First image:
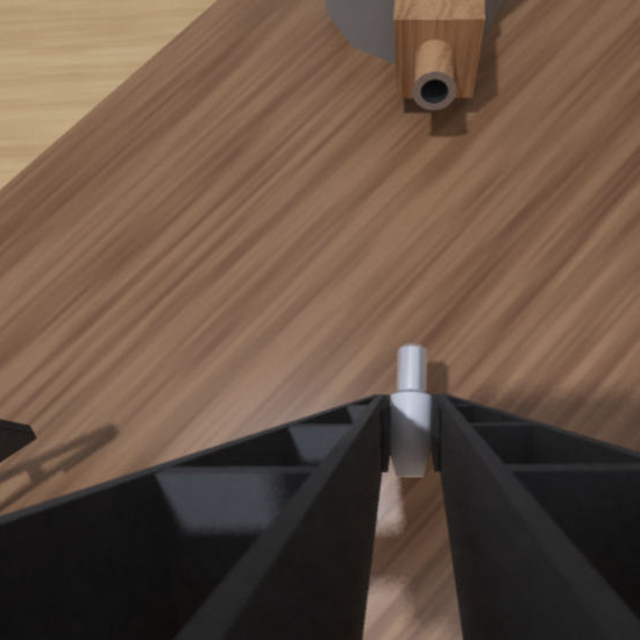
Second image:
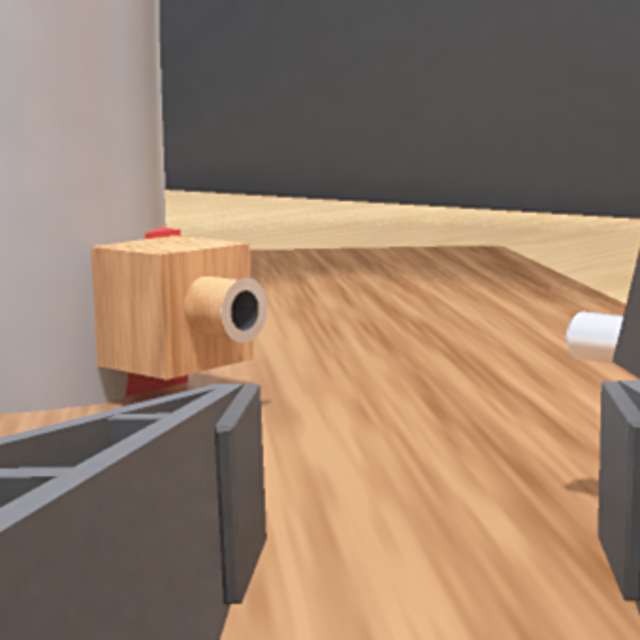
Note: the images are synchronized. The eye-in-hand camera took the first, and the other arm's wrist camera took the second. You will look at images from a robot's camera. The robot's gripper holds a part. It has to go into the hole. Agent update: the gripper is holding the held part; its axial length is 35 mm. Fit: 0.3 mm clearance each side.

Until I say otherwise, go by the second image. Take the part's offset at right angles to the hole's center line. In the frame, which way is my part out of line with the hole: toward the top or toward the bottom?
top
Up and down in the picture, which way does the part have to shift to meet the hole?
Down
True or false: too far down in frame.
False
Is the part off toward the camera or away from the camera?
toward the camera
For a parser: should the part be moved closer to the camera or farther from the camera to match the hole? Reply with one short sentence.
It should be moved farther from the camera.
